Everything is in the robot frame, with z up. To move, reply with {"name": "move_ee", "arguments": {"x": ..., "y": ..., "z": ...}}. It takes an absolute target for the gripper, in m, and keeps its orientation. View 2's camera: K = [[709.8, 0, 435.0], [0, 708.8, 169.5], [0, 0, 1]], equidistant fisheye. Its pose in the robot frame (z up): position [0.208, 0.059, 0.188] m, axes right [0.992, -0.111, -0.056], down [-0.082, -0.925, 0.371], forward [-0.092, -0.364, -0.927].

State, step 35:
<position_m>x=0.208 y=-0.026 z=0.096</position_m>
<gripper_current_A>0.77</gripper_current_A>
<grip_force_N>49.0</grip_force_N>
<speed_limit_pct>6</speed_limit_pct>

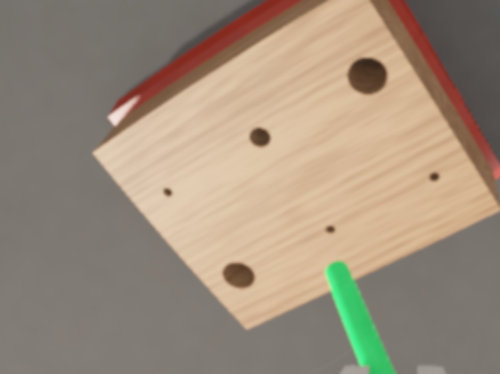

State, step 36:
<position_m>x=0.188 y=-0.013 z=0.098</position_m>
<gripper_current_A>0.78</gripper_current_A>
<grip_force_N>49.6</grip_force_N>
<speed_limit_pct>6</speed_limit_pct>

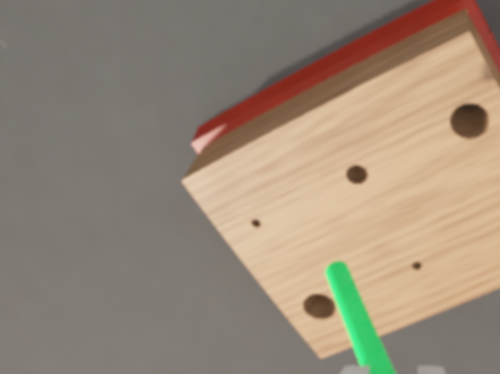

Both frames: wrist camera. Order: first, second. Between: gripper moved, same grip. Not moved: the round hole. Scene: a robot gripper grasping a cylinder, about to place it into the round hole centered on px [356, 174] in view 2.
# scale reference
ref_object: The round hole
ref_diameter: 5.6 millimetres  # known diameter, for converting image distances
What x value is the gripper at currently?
0.188
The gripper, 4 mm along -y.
{"name": "move_ee", "arguments": {"x": 0.188, "y": -0.017, "z": 0.098}}
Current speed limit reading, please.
6%
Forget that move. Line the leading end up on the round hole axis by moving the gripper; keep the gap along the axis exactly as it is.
{"name": "move_ee", "arguments": {"x": 0.188, "y": -0.014, "z": 0.098}}
